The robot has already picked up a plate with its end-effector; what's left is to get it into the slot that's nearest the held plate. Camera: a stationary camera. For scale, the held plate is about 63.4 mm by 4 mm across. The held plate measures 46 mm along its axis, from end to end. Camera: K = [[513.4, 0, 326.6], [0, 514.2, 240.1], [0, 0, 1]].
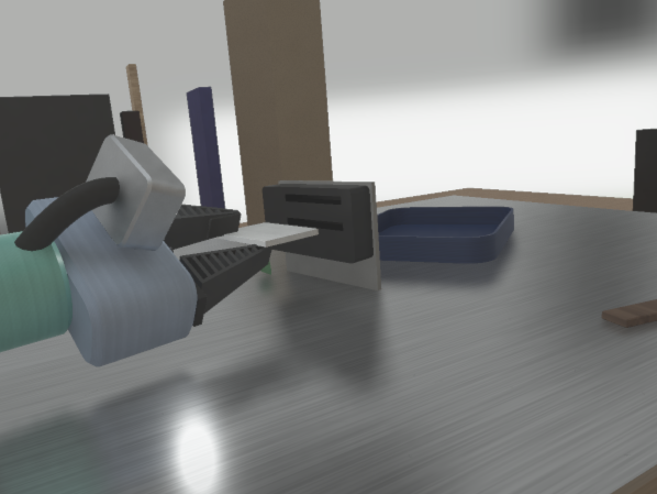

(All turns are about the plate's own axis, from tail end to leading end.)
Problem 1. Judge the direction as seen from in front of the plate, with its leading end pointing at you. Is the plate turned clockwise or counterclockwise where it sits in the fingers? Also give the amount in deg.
Clockwise, 29 deg
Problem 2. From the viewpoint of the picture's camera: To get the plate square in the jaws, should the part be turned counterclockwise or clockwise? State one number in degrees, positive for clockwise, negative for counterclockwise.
29
